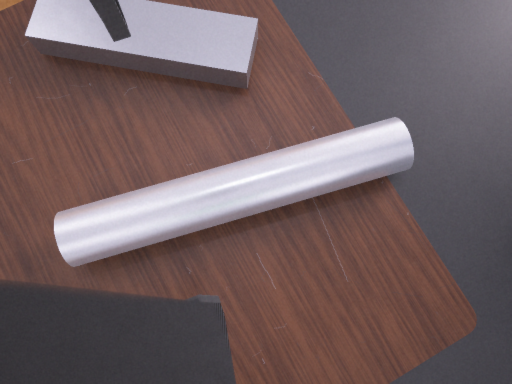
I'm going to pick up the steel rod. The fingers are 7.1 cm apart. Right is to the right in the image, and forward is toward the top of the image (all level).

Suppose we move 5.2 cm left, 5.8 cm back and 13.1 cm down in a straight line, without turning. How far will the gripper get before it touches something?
All the way
